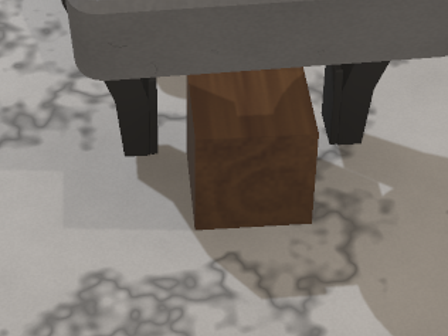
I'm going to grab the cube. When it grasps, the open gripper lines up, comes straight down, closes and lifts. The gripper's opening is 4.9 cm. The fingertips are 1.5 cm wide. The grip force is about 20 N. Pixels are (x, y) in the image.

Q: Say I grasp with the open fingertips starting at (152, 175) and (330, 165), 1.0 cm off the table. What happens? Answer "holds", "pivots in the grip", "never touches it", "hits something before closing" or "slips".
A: holds
